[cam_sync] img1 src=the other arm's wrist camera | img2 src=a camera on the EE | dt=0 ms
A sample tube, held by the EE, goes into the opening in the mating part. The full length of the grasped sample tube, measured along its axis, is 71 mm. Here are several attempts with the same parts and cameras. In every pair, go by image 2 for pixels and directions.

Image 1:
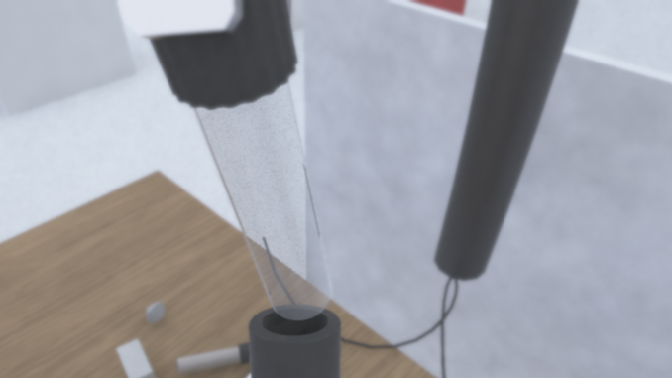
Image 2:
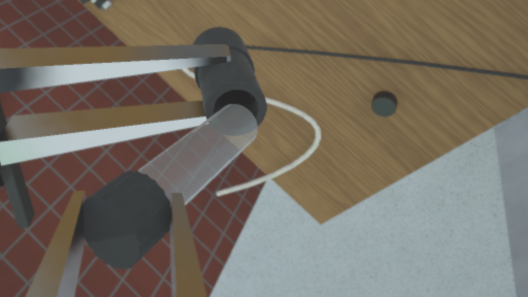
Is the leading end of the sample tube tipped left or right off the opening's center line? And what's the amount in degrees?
Right, 31 deg
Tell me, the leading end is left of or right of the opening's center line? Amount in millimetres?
Left, 1 mm
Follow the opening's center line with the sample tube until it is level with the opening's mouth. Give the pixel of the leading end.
x=235, y=114

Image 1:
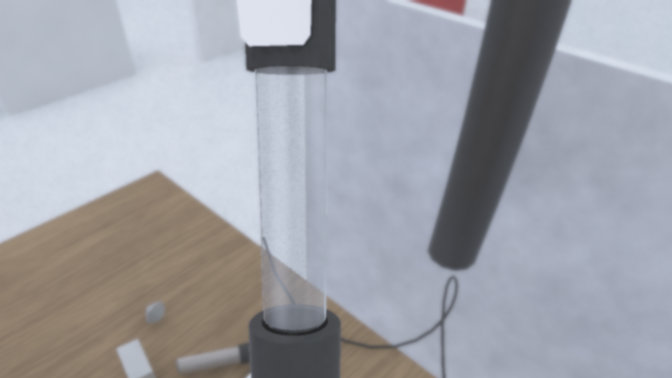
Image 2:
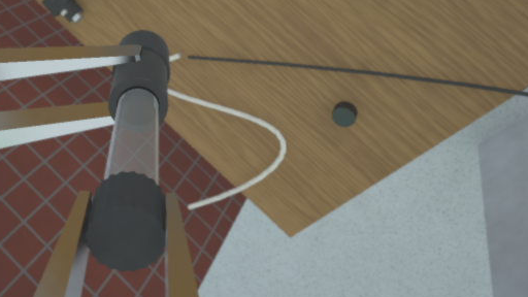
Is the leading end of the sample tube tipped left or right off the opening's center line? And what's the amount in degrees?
0 deg
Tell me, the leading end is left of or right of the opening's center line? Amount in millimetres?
0 mm
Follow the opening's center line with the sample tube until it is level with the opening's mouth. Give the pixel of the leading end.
x=138, y=106
